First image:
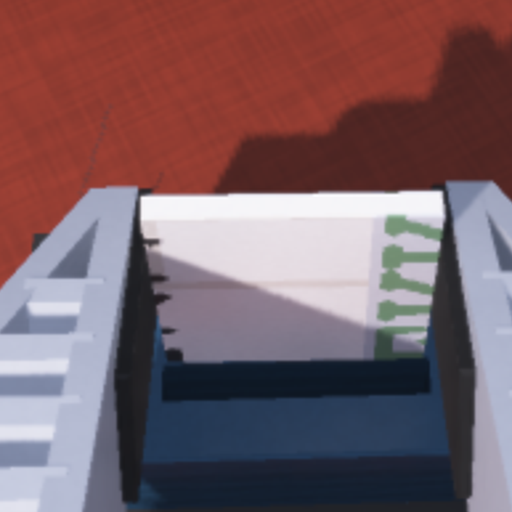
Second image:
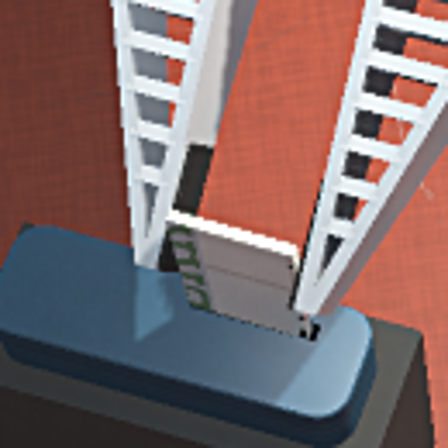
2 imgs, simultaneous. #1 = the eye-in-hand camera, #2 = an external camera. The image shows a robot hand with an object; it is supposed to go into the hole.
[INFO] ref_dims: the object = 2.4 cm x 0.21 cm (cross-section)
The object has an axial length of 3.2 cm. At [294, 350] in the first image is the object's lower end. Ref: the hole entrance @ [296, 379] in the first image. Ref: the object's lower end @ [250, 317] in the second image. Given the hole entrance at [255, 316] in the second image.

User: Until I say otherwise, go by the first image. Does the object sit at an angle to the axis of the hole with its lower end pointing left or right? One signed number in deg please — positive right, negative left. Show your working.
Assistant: Lower end at [294, 350]
30 mm back along its center line: [292, 215]
If it were straight, that would be at [292, 207]
The difference has a component of 0.7 px left
At about 12.47 px/mm, that's 0.7 / 12.47 = 0.1 mm
Its top leans asin(0.1 / 30) = 0° that way
Answer: 0
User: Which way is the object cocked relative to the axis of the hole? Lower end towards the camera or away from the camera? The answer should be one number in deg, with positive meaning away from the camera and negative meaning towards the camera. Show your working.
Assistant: If it were straight, the object would be seen about 21° from end-on
It's seen about 20° from end-on
Its top leans 21 - 20 = 1° towards the camera, so its lower end points away from the camera
Answer: 1
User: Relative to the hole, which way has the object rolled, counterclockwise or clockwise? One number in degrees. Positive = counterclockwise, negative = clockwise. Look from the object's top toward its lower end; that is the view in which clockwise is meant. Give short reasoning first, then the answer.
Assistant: Across its lower end, its midline runs from [167, 351] to [422, 348]
Matched to the hole, that would run from [167, 353] to [422, 346]
So it's rolled about 1° clockwise
Answer: -1
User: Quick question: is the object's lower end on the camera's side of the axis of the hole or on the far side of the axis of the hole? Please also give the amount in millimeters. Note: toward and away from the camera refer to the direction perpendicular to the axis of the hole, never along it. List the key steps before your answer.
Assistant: The first image: lower end at [294, 350], hole at [296, 379]
The second image: lower end at [250, 317], hole at [255, 316]
Let g be the gap along the axis, d the offset away from the first image's camera, and s the offset to the right in the first image
s ≈ -0.1 mm
In the first image it looks 2.6 mm out along the axis: 0.35 g + 0.94 d = 2.6
In the second image it looks -0.1 mm out along the axis: 0.47 g - 0.74 d + 0.49 s = -0.1
Solving: g = 2.7 mm, d = 1.8 mm
Answer: 1.8 mm to the far side
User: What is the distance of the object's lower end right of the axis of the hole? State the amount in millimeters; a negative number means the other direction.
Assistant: -0.1
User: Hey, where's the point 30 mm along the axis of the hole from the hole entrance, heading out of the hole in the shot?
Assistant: [294, 242]
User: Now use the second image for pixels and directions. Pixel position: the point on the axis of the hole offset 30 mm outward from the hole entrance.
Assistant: [235, 240]
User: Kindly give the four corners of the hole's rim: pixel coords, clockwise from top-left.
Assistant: [195, 290], [321, 325], [315, 341], [189, 306]
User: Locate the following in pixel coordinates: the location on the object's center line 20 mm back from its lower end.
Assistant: [238, 265]
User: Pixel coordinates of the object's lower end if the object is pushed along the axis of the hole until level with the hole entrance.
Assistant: [252, 324]
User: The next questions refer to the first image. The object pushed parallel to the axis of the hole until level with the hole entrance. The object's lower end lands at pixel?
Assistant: [295, 360]
